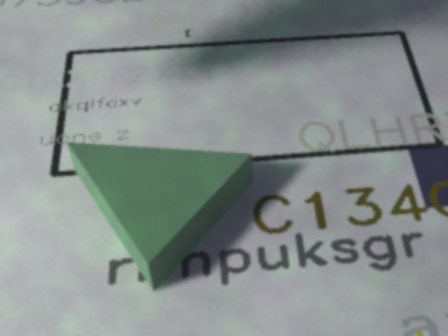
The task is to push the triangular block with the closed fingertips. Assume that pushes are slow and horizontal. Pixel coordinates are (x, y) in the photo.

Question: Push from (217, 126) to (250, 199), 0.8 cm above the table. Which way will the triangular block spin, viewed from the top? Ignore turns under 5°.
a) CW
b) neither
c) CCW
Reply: a

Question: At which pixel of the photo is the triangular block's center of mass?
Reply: (158, 197)

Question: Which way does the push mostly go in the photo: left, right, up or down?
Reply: down
